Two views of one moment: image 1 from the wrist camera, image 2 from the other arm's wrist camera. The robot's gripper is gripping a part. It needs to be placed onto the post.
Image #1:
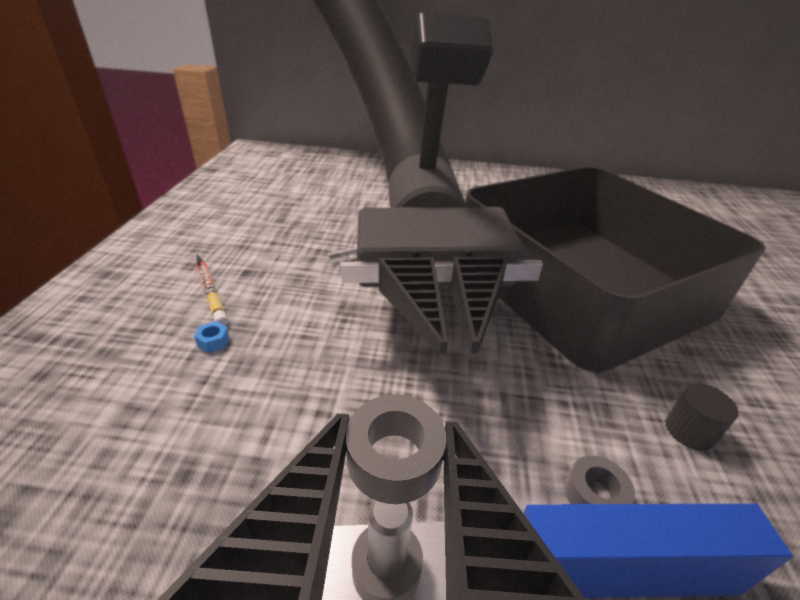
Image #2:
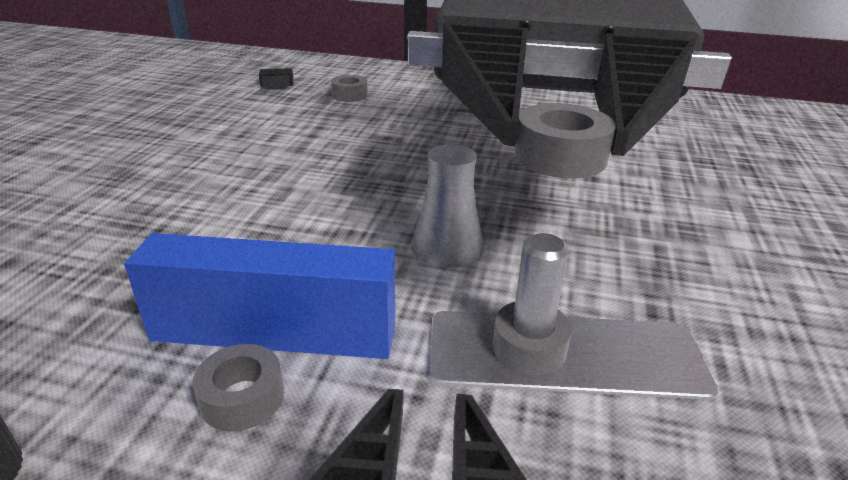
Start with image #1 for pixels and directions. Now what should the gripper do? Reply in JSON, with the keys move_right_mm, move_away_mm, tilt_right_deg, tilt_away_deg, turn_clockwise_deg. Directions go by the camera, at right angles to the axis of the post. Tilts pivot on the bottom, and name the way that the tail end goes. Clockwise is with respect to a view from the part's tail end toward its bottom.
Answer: {"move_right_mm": 0.0, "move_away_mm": 0.0, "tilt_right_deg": 0, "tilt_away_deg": 0, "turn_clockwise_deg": 0}
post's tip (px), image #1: [390, 510]
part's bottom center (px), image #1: [394, 458]
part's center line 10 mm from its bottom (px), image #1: [395, 440]
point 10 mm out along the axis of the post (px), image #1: [391, 497]
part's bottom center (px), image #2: [560, 157]
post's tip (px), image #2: [546, 242]
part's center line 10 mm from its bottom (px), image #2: [564, 130]
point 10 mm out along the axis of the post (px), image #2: [550, 219]
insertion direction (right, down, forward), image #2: [-0.03, 0.84, 0.55]
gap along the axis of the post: 34.9 mm
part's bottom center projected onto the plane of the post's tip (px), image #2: [546, 242]
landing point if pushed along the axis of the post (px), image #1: [390, 510]
